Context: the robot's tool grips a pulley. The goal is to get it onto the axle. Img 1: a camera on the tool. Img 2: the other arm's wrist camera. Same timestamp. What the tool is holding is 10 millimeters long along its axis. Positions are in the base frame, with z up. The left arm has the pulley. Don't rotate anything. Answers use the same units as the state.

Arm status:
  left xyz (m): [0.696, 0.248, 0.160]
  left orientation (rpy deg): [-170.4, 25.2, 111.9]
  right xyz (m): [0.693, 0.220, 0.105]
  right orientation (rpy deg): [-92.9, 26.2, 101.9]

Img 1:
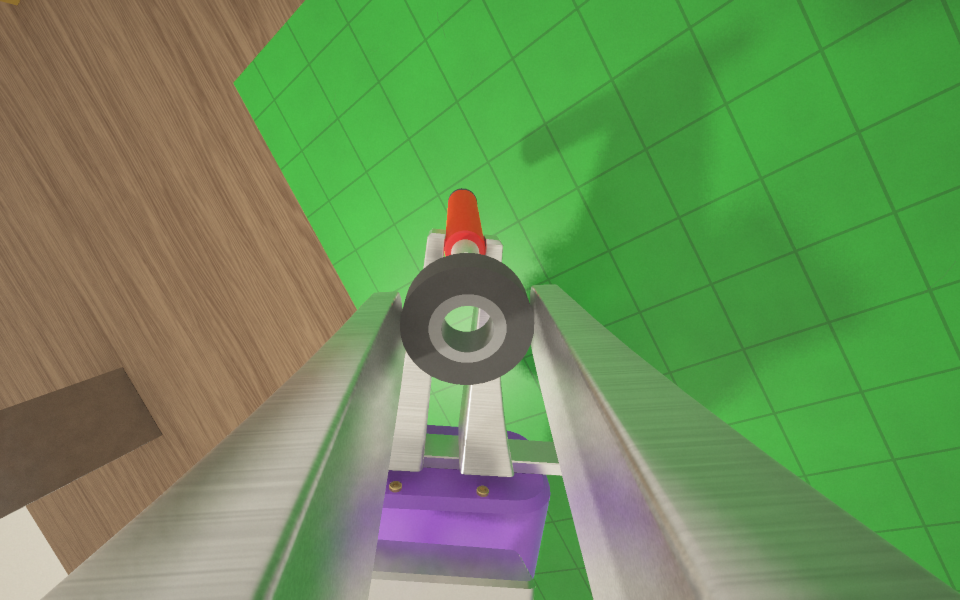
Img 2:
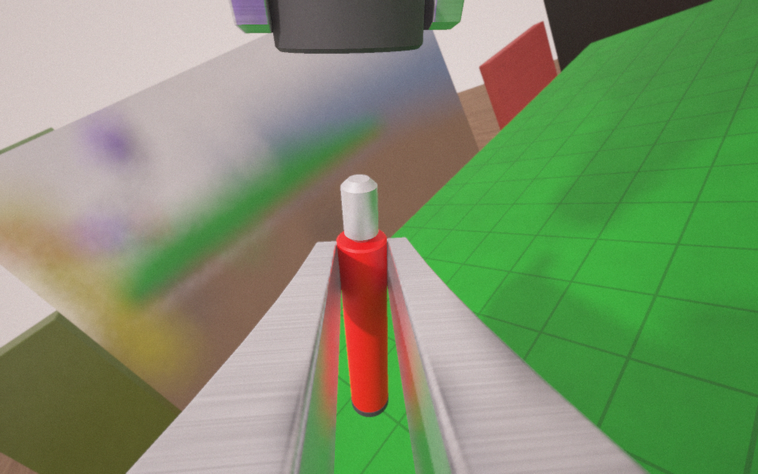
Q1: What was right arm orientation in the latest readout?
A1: [-92.9, 26.2, 101.9]

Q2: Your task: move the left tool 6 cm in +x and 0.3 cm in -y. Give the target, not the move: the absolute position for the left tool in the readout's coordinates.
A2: [0.756, 0.245, 0.160]
